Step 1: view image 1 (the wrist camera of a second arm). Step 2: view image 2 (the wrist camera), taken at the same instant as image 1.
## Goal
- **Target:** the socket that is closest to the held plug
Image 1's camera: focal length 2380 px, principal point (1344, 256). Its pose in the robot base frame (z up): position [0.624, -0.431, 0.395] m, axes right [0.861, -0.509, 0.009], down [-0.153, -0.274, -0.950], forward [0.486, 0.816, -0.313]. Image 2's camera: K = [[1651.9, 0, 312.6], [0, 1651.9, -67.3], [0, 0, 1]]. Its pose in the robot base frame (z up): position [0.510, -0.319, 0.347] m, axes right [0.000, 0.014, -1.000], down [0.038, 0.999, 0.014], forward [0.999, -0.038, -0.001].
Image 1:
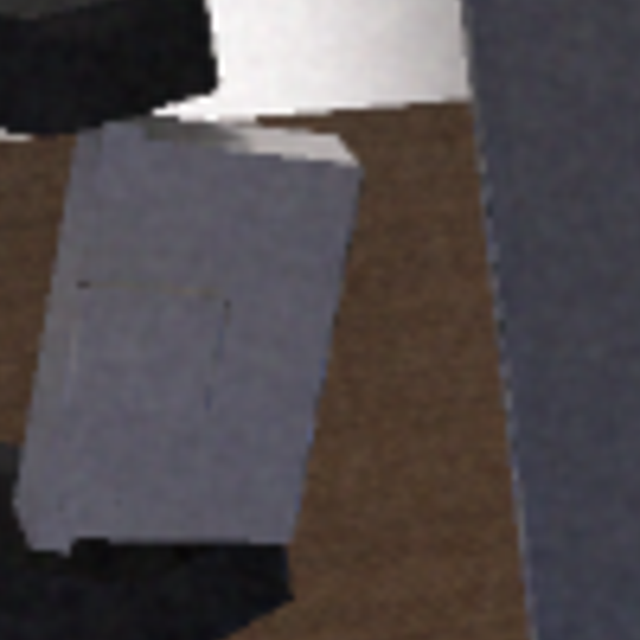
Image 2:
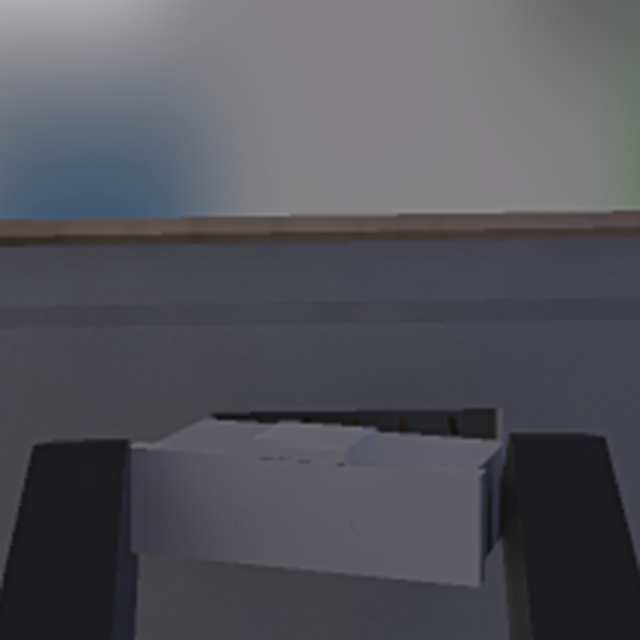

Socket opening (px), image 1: (499, 315)
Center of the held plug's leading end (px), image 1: (317, 339)
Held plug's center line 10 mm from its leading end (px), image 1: (138, 326)
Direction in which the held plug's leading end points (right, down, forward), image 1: [0.78, 0.10, 0.62]
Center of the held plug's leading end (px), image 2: (351, 473)
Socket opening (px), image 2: (356, 450)
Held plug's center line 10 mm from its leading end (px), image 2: (314, 501)
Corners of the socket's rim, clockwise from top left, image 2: (211, 412), (501, 408), (501, 487), (213, 491)
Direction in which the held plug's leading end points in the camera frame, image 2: [0.28, 0.11, 0.95]
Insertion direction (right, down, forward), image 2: [0.00, -0.12, 0.99]
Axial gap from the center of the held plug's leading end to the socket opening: 10.6 mm
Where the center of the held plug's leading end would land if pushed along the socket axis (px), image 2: (347, 416)
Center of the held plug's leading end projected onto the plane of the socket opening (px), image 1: (500, 319)
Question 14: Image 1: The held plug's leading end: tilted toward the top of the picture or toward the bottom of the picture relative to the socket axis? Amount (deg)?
11° down
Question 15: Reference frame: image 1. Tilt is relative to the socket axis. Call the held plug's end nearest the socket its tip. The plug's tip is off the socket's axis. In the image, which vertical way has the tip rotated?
Down
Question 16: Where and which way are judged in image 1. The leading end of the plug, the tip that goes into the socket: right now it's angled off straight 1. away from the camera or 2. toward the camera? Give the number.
1
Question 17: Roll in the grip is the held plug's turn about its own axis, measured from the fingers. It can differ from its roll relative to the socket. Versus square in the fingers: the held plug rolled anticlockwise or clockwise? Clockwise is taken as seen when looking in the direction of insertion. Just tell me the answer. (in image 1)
Clockwise
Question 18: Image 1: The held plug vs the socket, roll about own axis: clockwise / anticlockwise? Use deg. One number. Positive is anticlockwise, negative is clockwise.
0
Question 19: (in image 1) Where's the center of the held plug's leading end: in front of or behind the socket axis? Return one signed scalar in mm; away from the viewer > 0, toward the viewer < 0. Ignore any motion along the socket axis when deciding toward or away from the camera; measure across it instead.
-3.0
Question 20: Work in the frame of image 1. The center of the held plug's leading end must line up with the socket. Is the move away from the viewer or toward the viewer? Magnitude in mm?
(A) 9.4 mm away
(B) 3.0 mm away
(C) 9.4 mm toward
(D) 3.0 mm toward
B
